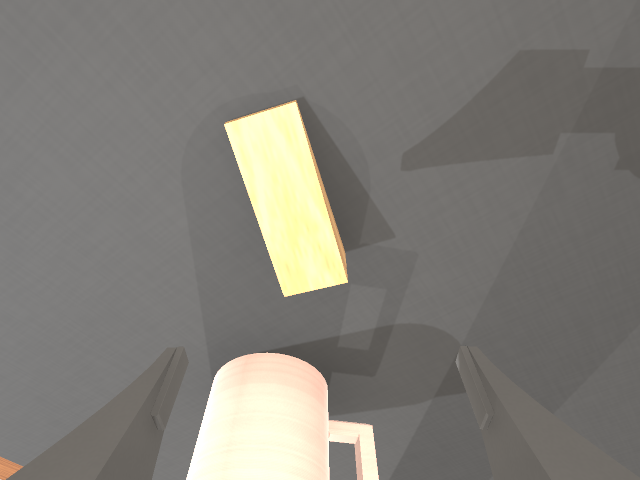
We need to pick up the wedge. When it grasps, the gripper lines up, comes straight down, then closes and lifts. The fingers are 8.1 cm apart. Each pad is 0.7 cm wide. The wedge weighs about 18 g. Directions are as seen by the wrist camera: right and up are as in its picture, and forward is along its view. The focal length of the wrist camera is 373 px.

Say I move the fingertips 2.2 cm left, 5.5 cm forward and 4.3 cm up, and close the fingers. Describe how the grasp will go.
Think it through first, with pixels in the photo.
Open fingertips: (182, 219) and (362, 218)
Their height above the table: 0.6 cm
Way in: clear.
The fingers overlap it by 1.2 cm from their tips.
Width at the pads: 3.1 cm
Once gripped, the pads press on it about 10° from head-on.
Weight: about 18 g
Center of mass: (297, 221), 0.1 cm horizontally from the middle of where it's gripped
The pads can hold that.
Answer: It's held firmly, and lifts cleanly.

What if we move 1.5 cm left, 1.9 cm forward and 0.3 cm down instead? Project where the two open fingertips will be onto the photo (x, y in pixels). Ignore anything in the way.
(164, 345) and (395, 344)

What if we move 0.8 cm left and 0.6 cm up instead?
(160, 332) and (430, 332)

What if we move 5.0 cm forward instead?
(228, 318) and (414, 318)

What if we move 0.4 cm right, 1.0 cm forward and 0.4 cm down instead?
(209, 357) and (458, 357)
